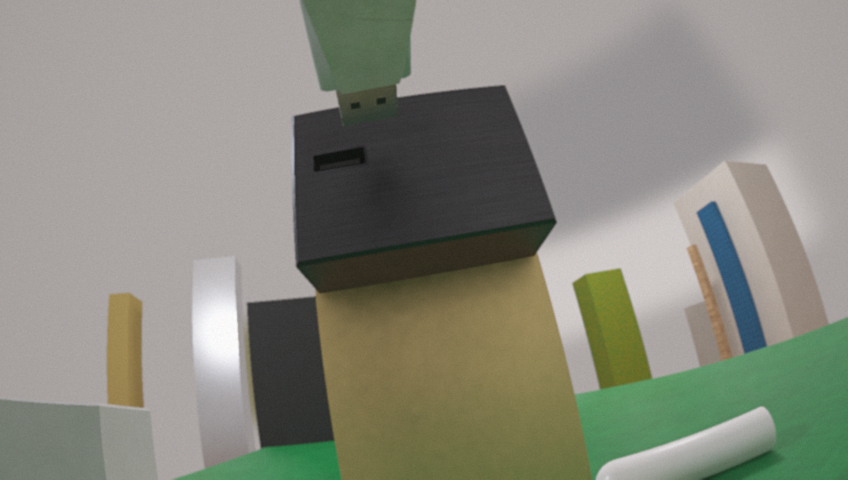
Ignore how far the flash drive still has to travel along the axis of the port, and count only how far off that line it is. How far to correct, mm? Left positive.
9.1 mm

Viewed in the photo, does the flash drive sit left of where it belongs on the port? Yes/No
No

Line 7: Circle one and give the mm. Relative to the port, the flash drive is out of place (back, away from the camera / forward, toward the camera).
Back, away from the camera, 1.4 mm

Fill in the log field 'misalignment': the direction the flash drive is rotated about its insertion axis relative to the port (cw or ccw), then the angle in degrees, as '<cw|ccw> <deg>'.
ccw 3

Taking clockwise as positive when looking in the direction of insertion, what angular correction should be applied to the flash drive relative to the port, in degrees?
3°
